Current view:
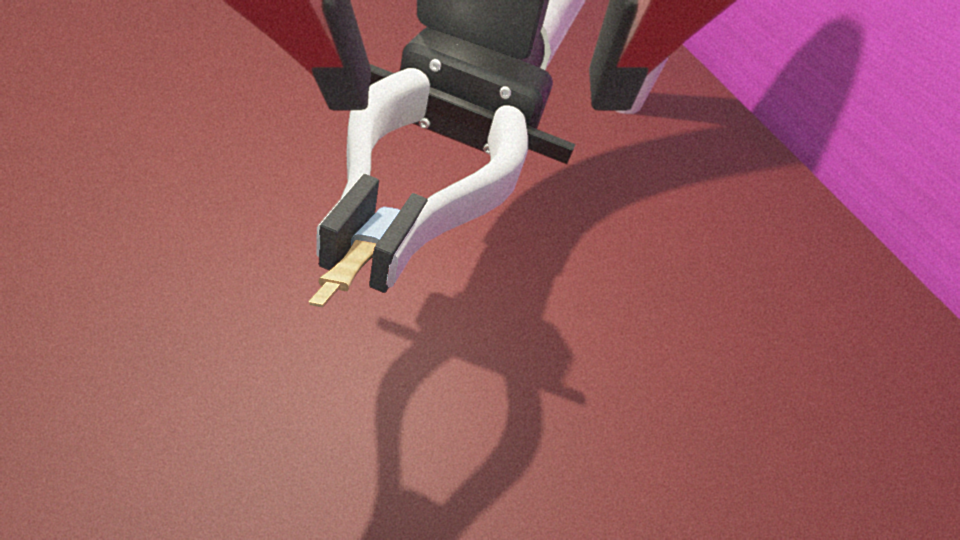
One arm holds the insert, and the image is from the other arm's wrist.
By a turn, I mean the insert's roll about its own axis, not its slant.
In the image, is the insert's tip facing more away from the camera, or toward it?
toward

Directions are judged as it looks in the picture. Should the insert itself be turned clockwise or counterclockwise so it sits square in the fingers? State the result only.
clockwise

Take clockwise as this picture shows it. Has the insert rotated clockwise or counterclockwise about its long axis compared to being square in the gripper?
counterclockwise
